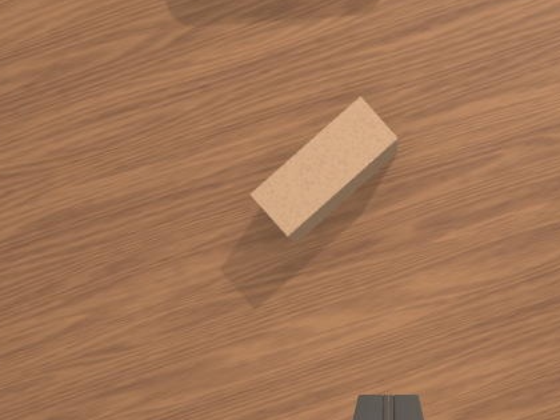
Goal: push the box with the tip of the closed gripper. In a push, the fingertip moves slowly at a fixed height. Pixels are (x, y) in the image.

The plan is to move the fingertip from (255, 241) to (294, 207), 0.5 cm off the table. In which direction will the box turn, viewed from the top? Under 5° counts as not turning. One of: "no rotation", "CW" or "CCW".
no rotation
